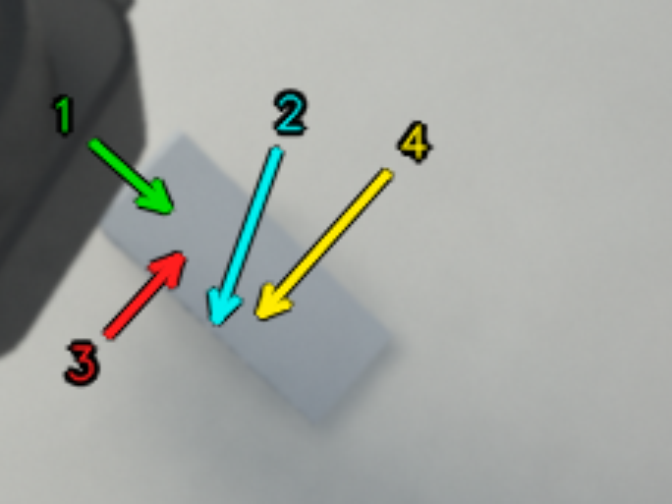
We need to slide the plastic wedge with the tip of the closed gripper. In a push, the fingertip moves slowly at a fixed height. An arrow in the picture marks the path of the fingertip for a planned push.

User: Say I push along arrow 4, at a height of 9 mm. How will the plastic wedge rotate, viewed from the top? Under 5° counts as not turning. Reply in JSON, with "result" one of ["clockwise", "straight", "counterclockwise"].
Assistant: {"result": "clockwise"}
